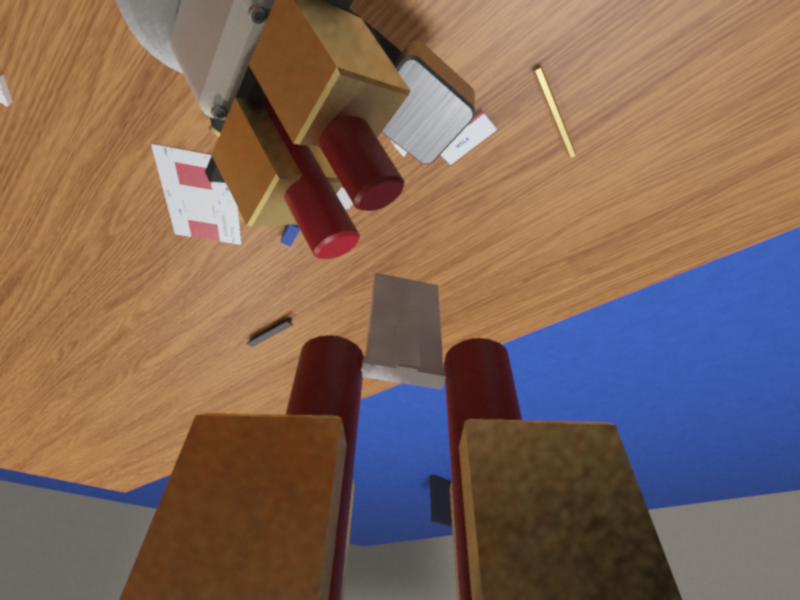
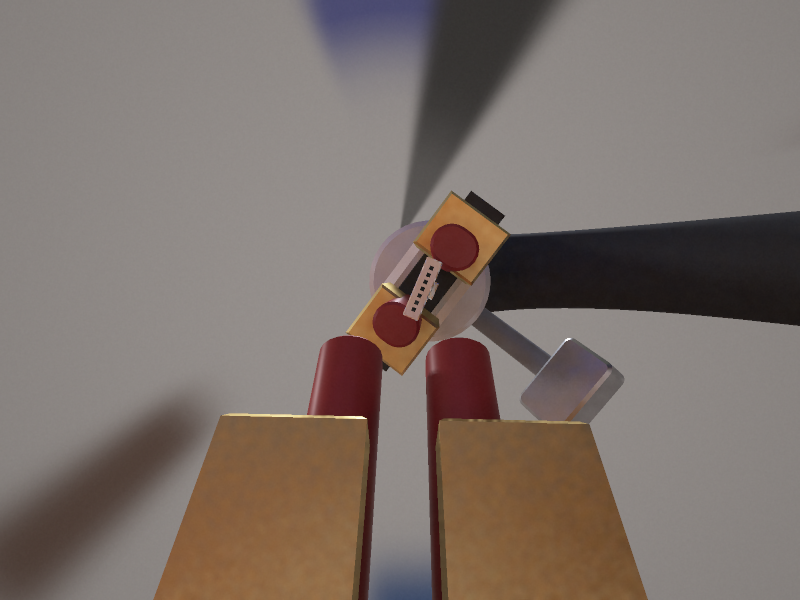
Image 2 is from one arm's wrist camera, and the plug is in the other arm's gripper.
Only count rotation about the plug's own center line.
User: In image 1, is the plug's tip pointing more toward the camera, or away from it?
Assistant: away
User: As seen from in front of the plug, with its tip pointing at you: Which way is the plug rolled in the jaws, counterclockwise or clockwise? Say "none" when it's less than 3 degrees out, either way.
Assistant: counterclockwise
